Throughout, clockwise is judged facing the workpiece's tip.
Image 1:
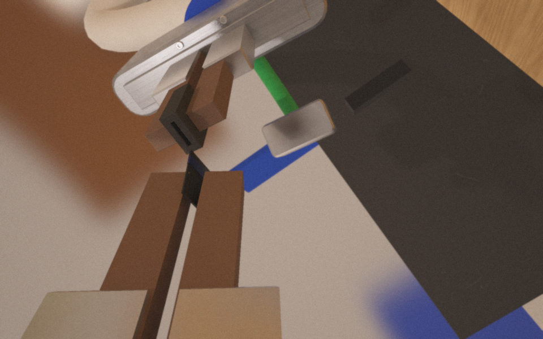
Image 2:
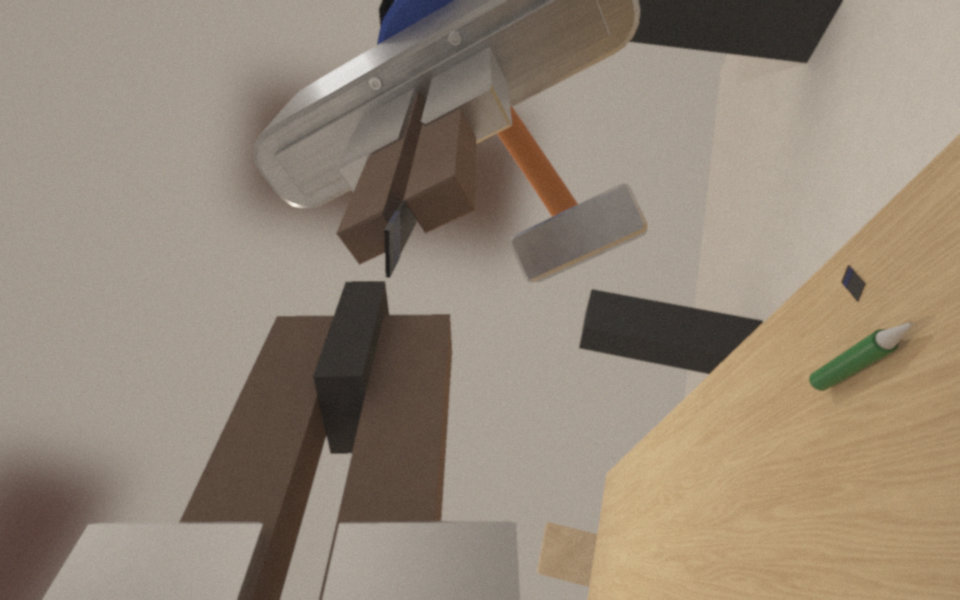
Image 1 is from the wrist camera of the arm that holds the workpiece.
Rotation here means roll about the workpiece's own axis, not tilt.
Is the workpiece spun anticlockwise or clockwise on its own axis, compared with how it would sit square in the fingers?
clockwise

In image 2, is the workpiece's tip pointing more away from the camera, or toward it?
toward

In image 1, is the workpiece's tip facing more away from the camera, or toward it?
away
